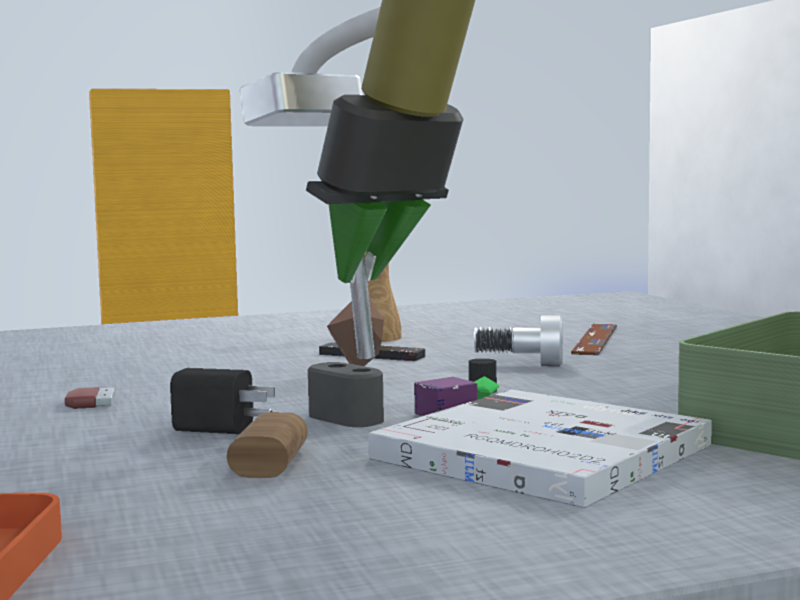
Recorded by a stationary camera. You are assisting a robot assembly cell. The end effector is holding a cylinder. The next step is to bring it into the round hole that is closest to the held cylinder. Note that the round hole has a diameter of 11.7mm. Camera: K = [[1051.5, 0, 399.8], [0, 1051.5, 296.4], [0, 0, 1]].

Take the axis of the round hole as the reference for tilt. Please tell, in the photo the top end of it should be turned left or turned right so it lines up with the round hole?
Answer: right
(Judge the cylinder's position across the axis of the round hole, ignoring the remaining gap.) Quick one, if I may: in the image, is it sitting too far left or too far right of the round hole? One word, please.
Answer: right
